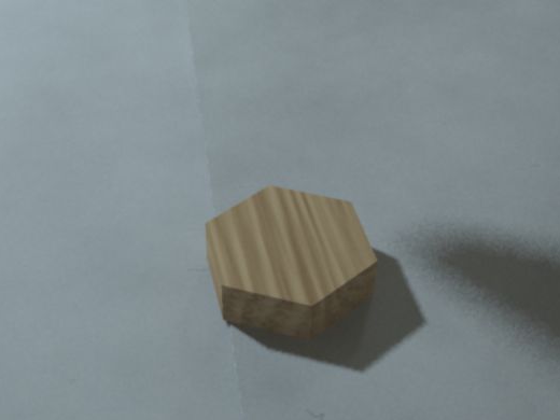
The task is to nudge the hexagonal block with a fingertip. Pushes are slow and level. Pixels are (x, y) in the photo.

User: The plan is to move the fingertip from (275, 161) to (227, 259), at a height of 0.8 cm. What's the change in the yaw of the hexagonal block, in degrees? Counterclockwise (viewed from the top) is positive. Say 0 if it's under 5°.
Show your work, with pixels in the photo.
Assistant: In the photo, it goes mostly down.
The center of mass is at (288, 259). Projected to the push's height, it's at (288, 254).
The push's line passes left of the center of mass.
Pushing down, left of the center of mass, turns it counterclockwise.
Answer: 40
